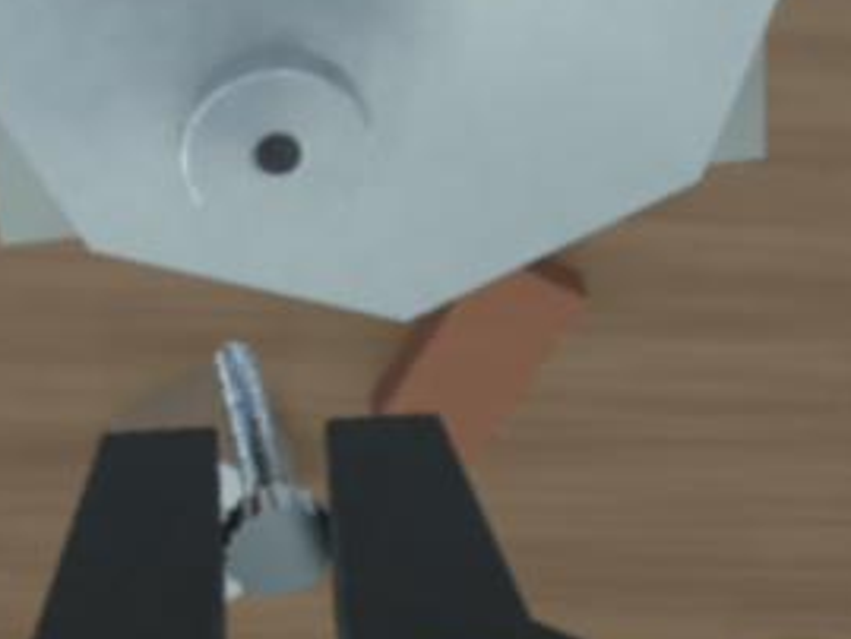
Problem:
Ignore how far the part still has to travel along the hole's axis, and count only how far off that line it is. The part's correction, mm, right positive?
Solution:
4.5 mm
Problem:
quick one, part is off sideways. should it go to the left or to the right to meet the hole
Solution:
to the right
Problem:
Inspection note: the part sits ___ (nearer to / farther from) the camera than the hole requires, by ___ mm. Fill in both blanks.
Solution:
Nearer to, 4.1 mm
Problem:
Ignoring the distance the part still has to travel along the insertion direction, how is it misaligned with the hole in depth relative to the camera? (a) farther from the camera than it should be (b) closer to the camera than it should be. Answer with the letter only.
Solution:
b
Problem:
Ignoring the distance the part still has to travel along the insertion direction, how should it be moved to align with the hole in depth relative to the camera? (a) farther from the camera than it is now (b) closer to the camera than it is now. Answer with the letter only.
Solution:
a
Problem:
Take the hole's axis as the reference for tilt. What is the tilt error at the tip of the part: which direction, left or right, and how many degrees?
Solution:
Left, 8°
